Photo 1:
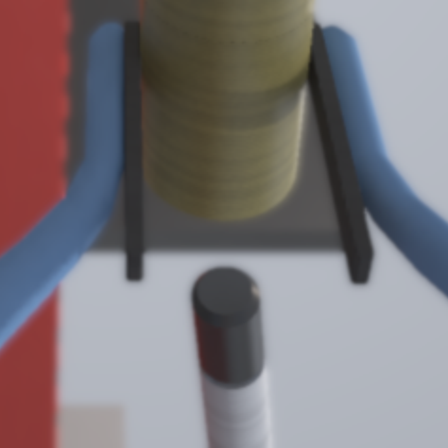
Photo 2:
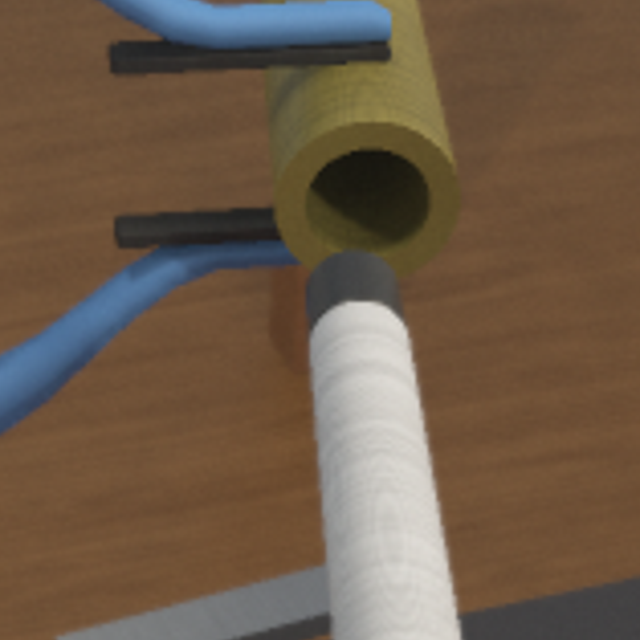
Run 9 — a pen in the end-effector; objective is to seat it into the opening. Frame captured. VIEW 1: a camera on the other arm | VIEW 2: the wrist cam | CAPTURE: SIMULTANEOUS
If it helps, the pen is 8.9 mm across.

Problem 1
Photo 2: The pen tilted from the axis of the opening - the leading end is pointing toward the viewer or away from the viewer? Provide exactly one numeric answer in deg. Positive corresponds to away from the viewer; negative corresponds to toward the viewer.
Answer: 7
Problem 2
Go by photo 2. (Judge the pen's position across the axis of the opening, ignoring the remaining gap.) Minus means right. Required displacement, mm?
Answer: -2.7 mm
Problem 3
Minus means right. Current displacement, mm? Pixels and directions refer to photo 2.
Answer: 2.7 mm
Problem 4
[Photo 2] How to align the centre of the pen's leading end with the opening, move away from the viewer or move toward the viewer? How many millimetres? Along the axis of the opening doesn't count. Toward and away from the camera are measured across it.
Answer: 2.2 mm away
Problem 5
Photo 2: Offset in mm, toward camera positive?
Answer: 2.2 mm
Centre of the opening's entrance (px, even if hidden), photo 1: (216, 155)
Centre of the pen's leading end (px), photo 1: (224, 289)
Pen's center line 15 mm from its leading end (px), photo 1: (232, 370)
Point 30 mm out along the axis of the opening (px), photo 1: (205, 324)
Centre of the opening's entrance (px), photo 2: (367, 205)
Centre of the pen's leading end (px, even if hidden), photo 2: (351, 289)
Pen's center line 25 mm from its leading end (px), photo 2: (367, 412)
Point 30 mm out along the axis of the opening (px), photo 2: (392, 366)
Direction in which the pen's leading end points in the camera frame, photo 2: [0.01, -0.48, 0.88]
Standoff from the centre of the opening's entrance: 19.4 mm
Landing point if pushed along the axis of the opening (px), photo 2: (338, 190)
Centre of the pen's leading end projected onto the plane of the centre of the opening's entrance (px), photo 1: (233, 175)
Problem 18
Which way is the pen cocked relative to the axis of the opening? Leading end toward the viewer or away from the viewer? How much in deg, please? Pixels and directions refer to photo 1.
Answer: 0°
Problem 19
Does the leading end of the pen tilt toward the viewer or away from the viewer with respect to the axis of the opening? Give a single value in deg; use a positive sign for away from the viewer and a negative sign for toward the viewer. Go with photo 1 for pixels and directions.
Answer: 0
